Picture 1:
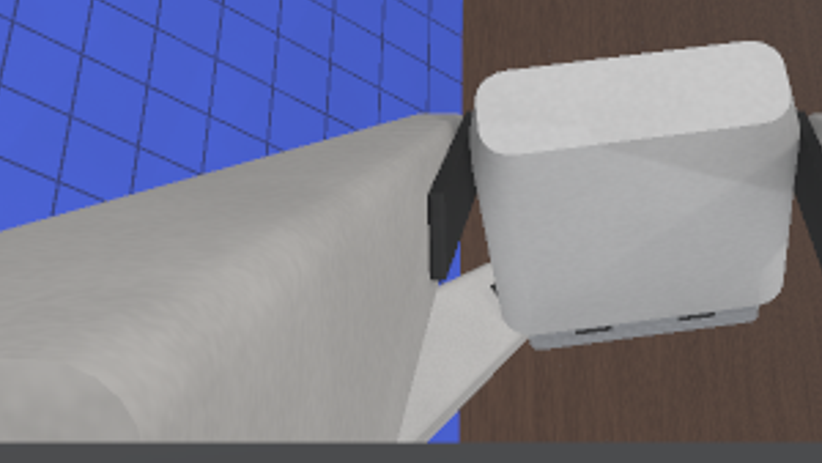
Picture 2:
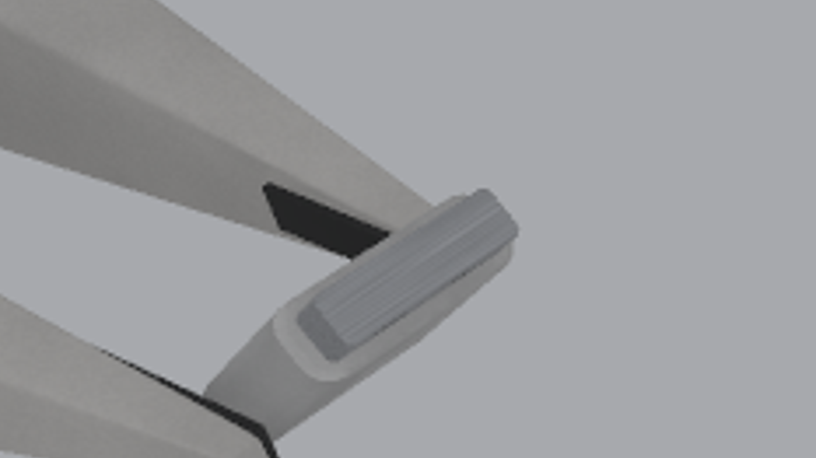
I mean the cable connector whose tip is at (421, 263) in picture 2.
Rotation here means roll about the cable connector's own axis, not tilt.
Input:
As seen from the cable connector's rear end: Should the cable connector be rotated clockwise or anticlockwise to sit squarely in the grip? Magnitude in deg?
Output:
7.8° clockwise

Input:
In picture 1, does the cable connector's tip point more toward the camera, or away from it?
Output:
away

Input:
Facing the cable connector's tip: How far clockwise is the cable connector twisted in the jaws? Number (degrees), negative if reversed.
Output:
7.8

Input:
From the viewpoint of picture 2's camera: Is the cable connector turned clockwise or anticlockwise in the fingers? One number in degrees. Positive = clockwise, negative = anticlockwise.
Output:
7.8
